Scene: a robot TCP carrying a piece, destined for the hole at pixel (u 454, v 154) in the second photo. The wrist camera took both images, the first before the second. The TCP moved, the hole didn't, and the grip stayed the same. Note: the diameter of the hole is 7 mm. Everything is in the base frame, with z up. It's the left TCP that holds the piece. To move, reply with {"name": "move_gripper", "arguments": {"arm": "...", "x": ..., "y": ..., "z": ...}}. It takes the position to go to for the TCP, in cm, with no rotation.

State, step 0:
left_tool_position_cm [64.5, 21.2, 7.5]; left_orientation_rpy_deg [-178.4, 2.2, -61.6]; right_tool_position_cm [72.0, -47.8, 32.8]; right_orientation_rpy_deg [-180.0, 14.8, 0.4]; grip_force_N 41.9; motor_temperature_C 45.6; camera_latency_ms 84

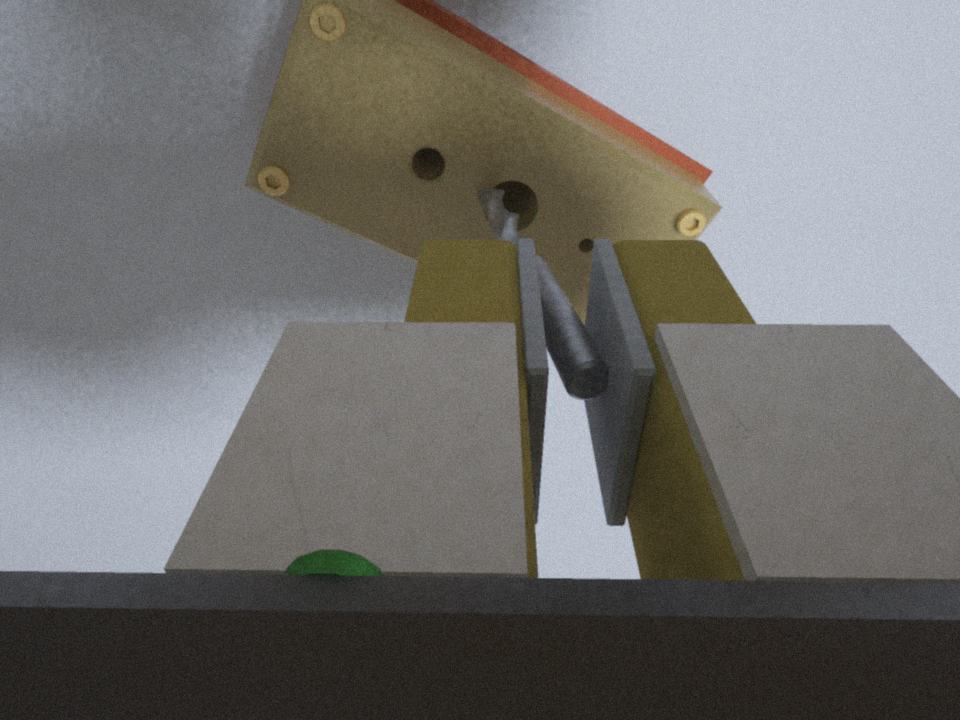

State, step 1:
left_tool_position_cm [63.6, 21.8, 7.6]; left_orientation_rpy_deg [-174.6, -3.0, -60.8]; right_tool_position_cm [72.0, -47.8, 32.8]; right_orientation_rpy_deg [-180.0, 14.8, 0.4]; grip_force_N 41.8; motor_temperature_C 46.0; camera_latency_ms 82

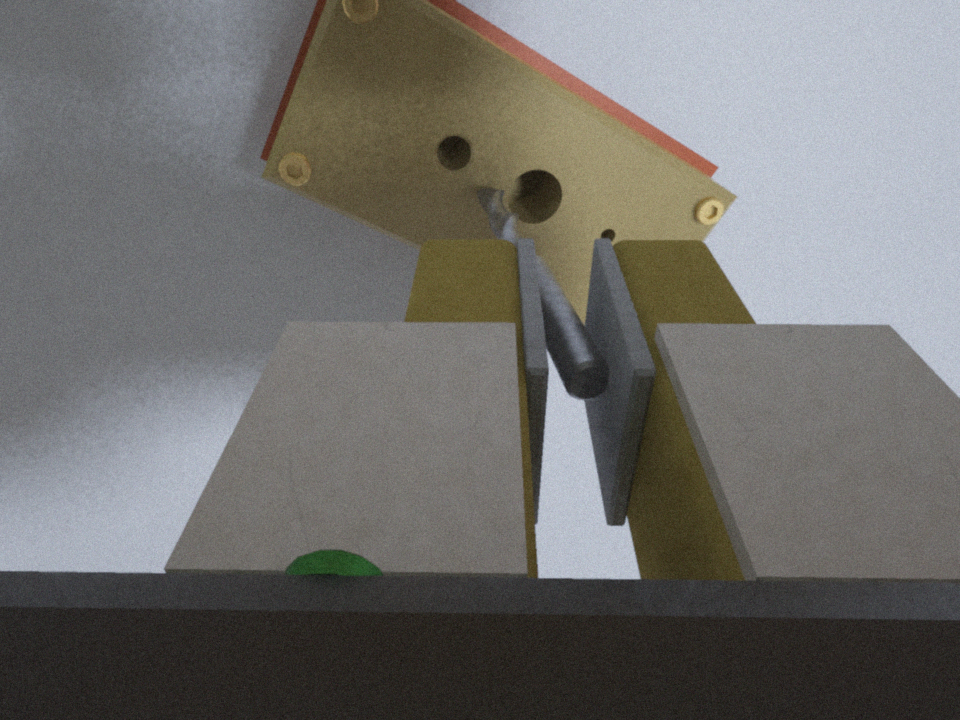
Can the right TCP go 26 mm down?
{"name": "move_gripper", "arguments": {"arm": "right", "x": 72.0, "y": -47.8, "z": 30.2}}
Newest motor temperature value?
46.0 C
